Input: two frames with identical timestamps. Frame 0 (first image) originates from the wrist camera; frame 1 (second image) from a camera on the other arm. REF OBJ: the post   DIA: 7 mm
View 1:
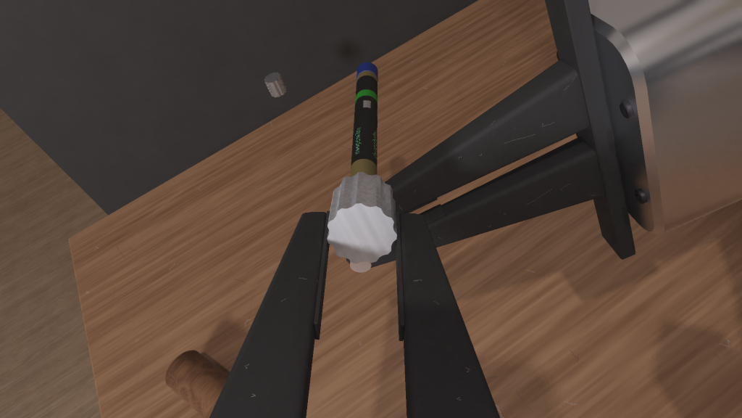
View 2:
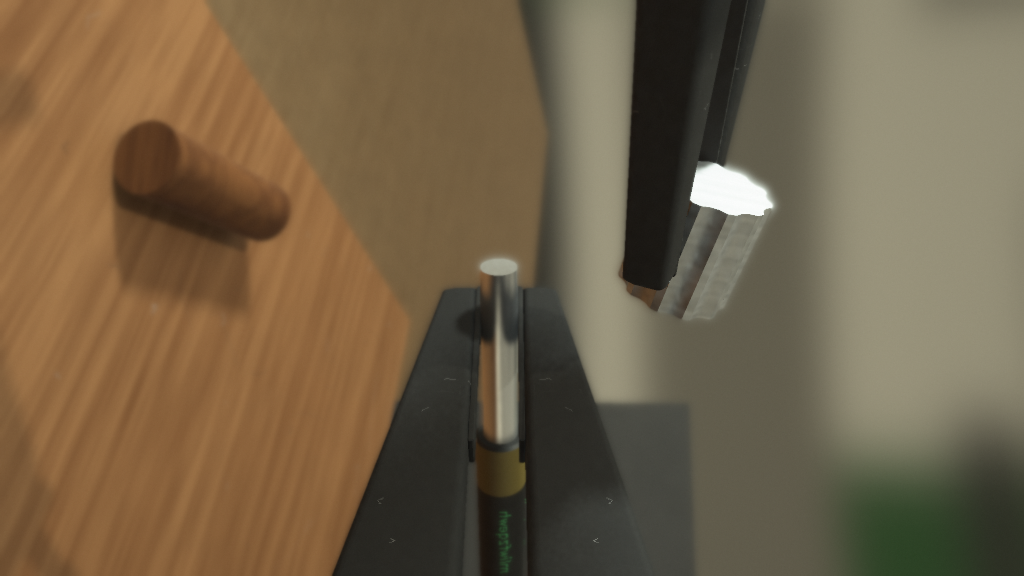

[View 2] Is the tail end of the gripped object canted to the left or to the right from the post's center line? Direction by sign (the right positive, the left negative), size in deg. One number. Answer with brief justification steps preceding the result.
Leading end at (671, 286)
10 mm back along its center line: (693, 233)
If it were straight, that would be at (678, 229)
The difference has a component of 14.9 px to the right
At about 6.67 px/mm, that's 14.9 / 6.67 = 2.2 mm
Its tail end leans asin(2.2 / 10) = 13° that way, so its leading end points to the left
Answer: +13

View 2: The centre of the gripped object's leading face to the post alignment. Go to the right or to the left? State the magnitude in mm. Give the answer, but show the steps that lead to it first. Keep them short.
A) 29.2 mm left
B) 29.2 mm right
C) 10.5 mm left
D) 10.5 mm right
Leading end at (671, 286), post at (498, 266)
Gap along the axis ≈ 3.8 mm
Pushed straight on, it lands at (668, 307)
Its miss has a component of 171.2 px to the right
Scale that way ≈ 5.86 px/mm
Offset = 171.2 / 5.86 = 29.2 mm
Answer: A

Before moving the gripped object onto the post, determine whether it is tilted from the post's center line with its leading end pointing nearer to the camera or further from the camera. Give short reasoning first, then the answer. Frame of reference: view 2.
Leading end at (671, 286)
10 mm back along its center line: (693, 233)
If it were straight, that would be at (678, 229)
The difference has a component of 2.1 px nearer to the camera
At about 2.78 px/mm, that's 2.1 / 2.78 = 0.8 mm
Its tail end leans asin(0.8 / 10) = 5° that way, so its leading end points further from the camera
Answer: further

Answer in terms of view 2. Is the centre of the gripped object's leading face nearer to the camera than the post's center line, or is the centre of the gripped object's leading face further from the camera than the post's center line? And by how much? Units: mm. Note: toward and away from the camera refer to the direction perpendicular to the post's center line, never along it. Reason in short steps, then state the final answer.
View 2: leading end at (671, 286), post at (498, 266)
View 1: leading end at (363, 200), post at (360, 265)
Let g be the gap along the axis, d the offset away from view 2's camera, and s the offset to the right in view 2
s ≈ 29.2 mm
In view 2 it looks -3.5 mm out along the axis: 0.89 g + 0.45 d - 0.06 s = -3.5
In view 1 it looks 0.2 mm across the axis (right is positive): -0.93 d - 0.36 s = 0.2
Solving: g = 3.9 mm, d = -11.5 mm
Answer: nearer, 11.5 mm
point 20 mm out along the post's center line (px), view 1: (358, 315)
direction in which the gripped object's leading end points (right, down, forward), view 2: [-0.21, 0.80, 0.55]
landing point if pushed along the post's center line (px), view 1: (363, 191)
